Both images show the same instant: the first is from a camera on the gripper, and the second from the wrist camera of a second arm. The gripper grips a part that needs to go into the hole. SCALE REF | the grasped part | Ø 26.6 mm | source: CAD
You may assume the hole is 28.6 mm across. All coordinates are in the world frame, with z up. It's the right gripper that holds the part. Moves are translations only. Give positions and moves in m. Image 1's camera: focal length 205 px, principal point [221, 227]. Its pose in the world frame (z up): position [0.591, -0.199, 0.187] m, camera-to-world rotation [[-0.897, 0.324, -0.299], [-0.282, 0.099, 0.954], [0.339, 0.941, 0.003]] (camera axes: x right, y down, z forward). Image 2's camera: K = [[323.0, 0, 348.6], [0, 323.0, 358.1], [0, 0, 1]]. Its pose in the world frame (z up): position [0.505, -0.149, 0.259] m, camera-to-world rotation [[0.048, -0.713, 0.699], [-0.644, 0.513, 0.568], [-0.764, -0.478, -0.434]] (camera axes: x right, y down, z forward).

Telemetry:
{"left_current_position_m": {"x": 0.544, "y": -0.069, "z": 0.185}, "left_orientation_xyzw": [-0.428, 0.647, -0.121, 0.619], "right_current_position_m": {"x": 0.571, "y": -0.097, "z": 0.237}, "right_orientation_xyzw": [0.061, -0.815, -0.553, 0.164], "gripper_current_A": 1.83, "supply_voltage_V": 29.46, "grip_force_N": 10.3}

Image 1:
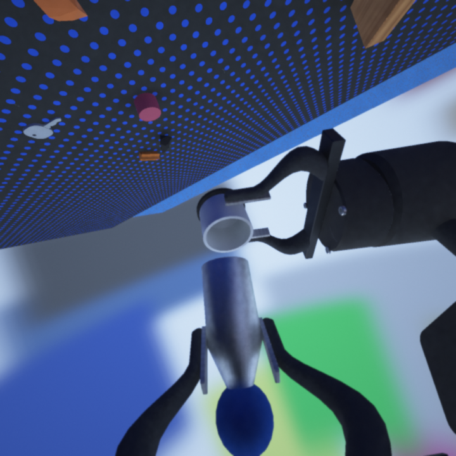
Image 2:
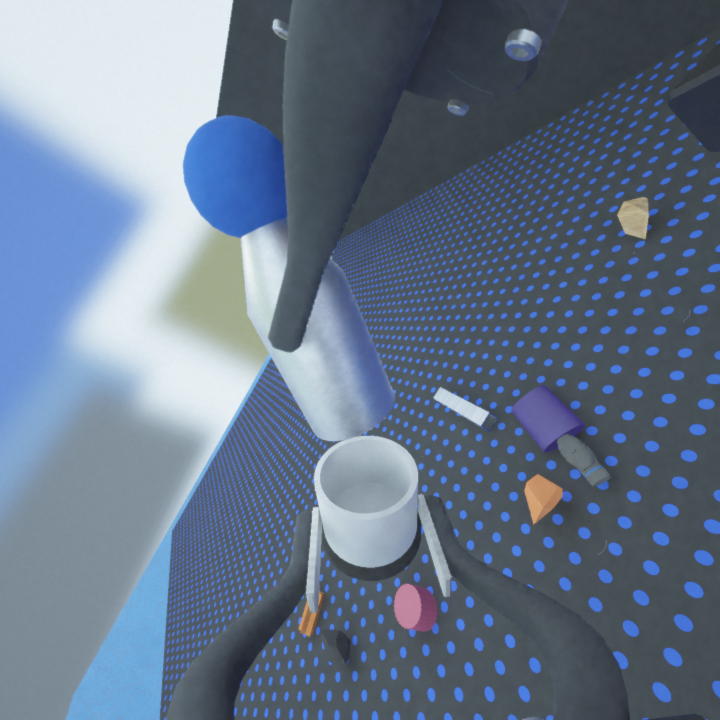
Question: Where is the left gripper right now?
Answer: {"x": 0.544, "y": -0.069, "z": 0.185}
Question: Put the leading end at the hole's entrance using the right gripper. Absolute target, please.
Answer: {"x": 0.560, "y": -0.087, "z": 0.223}
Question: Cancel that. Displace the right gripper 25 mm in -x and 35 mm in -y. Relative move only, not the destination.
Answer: {"x": -0.025, "y": -0.035, "z": 0.000}
